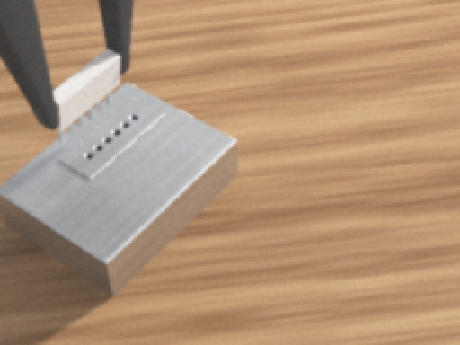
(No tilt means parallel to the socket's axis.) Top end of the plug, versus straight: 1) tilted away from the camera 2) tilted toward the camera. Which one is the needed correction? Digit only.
1
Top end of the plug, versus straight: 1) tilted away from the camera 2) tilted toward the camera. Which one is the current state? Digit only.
2
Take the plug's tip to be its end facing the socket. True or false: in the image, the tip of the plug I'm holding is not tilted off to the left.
False
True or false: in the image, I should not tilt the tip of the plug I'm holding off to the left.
True
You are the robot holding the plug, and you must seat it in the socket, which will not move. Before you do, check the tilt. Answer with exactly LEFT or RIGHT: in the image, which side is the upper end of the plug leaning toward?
RIGHT
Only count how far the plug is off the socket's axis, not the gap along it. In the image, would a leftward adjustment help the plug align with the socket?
No
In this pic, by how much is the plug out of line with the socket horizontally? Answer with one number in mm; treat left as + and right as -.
+9 mm
